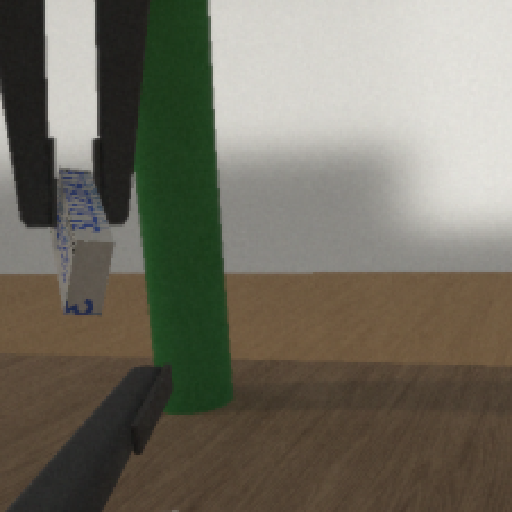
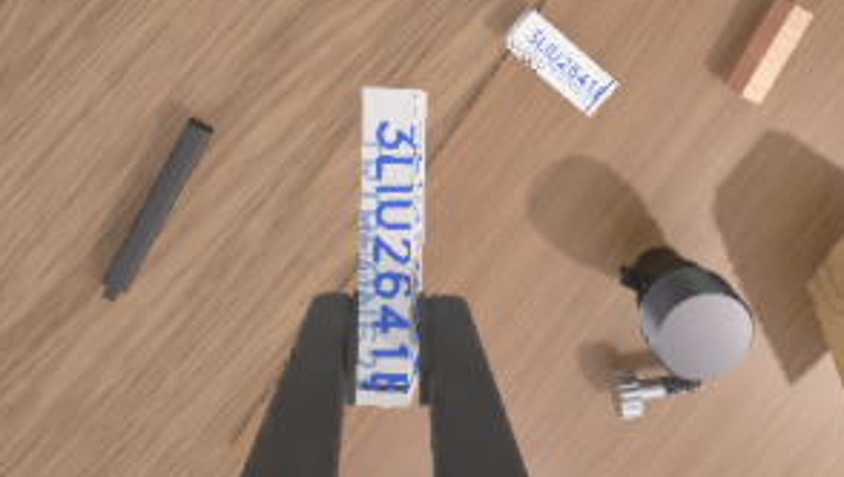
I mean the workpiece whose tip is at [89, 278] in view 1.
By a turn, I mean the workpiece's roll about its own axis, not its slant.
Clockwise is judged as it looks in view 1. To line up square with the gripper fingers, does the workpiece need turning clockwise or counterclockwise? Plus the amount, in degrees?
counterclockwise, 7°
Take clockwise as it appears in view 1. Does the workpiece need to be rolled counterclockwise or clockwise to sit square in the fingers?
counterclockwise
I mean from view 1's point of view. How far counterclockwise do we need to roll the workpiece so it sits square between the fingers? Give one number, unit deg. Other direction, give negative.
7
